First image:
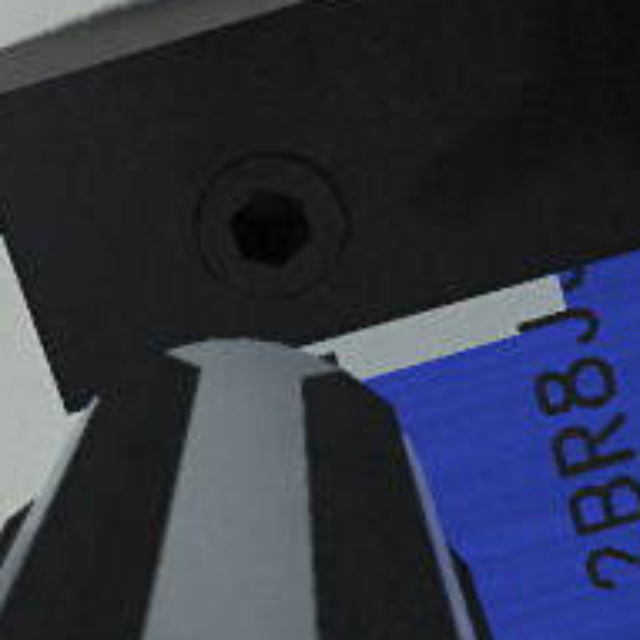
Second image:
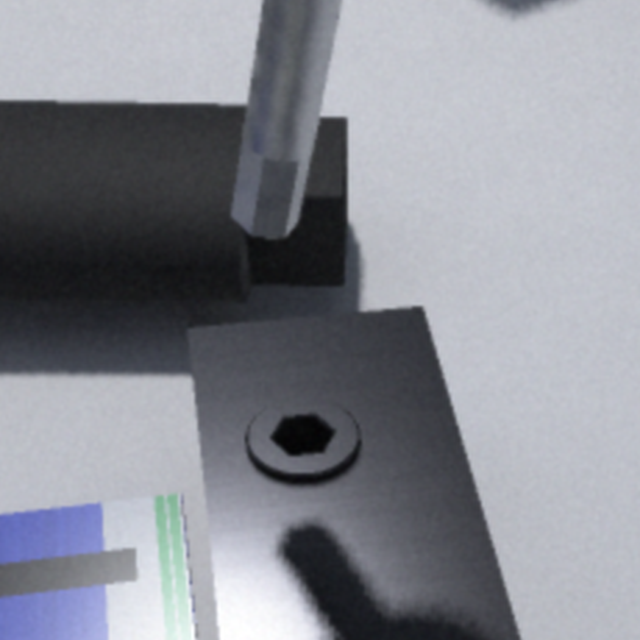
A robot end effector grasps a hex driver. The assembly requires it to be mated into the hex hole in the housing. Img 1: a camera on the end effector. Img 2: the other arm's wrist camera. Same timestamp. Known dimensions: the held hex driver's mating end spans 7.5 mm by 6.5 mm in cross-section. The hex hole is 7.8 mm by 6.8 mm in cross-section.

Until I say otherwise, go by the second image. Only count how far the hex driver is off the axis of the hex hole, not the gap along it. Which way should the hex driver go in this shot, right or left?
It should go right.
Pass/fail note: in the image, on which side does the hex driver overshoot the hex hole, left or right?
Left
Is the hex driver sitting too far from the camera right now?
Yes
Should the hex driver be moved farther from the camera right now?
No
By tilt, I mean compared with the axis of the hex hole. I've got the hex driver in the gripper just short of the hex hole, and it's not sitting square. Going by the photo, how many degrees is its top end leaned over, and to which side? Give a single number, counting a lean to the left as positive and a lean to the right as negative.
-12°
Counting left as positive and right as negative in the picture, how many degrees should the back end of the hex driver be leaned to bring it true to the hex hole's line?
12°
